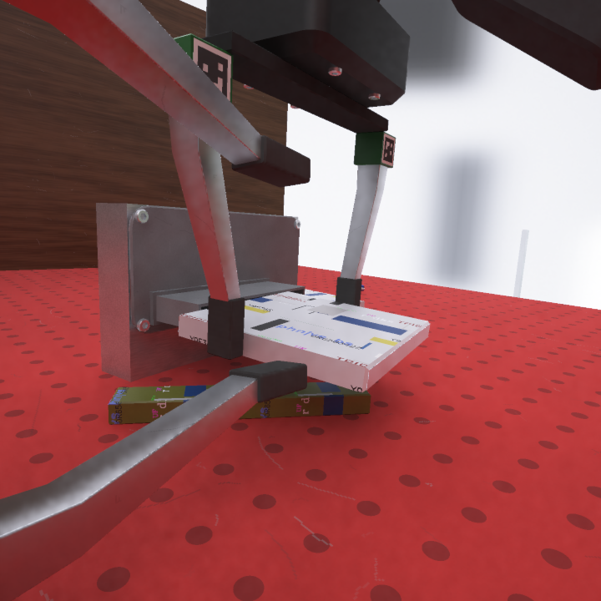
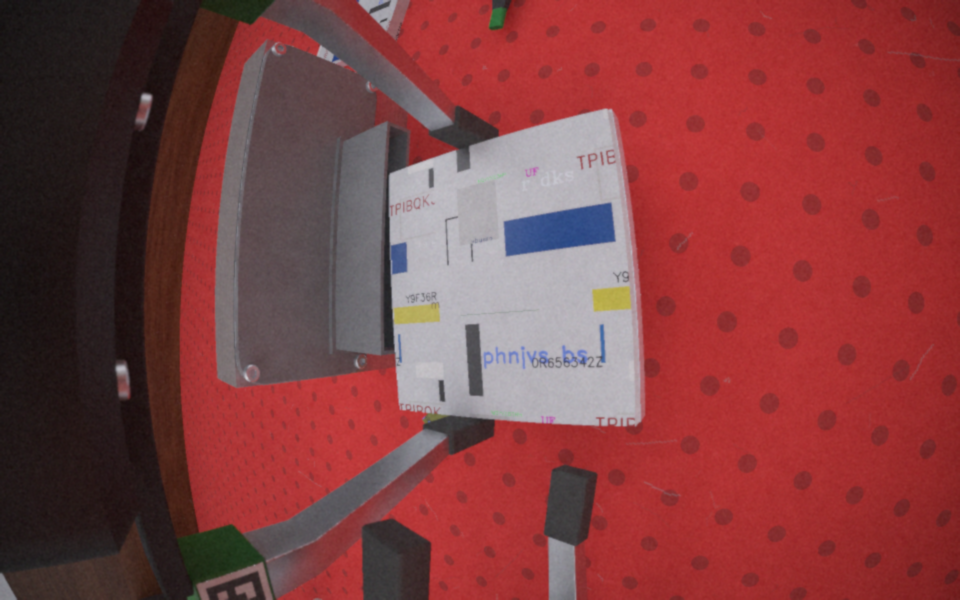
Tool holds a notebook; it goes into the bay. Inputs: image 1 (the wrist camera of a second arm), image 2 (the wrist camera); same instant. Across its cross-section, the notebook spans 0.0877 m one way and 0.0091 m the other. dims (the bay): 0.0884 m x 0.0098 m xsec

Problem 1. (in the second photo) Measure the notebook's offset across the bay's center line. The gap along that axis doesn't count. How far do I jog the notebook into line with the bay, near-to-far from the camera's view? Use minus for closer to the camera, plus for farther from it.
+4.7 mm

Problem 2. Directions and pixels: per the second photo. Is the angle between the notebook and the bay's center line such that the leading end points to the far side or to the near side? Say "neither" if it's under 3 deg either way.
Near side

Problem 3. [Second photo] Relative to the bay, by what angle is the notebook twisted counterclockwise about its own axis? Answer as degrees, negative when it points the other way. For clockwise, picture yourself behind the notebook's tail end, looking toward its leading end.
0

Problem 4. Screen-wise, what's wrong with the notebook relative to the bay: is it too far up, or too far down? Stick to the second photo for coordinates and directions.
It's too far down on the screen.

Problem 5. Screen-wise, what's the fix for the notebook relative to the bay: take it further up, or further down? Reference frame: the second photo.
Take it further up on the screen.
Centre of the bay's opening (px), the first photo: [260, 305]
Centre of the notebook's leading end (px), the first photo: [240, 309]
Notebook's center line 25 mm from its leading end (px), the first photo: [282, 319]
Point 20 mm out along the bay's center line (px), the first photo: [289, 310]
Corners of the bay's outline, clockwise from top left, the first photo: [201, 307], [303, 289], [302, 304], [200, 327]
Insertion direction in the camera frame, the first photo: [-0.83, -0.13, 0.54]
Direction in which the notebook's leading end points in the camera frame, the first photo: [-0.86, -0.19, 0.46]
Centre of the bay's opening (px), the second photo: [394, 234]
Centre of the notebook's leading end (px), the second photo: [398, 289]
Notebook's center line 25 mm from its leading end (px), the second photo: [452, 282]
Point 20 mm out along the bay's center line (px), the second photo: [432, 227]
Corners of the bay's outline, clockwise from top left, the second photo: [390, 125], [407, 132], [403, 348], [384, 350]
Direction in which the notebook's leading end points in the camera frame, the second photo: [-0.85, 0.07, 0.52]
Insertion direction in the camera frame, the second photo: [-0.82, 0.00, 0.57]
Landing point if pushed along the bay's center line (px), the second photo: [390, 289]
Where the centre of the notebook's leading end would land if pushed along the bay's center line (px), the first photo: [234, 308]

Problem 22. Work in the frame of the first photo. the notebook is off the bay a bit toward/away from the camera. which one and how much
toward, 21.0 mm
